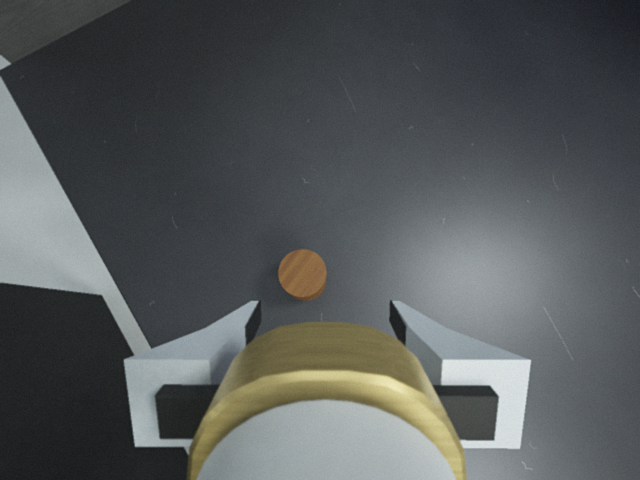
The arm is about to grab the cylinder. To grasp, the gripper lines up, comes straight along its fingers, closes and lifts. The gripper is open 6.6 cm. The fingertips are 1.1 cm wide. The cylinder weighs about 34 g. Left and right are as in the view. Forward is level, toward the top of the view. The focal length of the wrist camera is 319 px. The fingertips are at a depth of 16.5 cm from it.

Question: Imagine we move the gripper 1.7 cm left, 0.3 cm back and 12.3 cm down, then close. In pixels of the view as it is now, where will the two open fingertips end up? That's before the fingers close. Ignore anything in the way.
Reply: [268, 319] and [342, 319]

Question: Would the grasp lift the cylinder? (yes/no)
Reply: no

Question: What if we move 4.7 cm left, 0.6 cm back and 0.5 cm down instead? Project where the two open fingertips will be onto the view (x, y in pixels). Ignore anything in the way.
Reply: [175, 322] and [299, 322]

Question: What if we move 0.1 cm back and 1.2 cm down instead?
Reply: [265, 312] and [385, 312]

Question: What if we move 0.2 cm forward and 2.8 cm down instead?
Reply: [270, 309] and [380, 309]

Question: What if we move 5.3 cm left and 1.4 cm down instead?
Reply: [172, 311] and [289, 311]
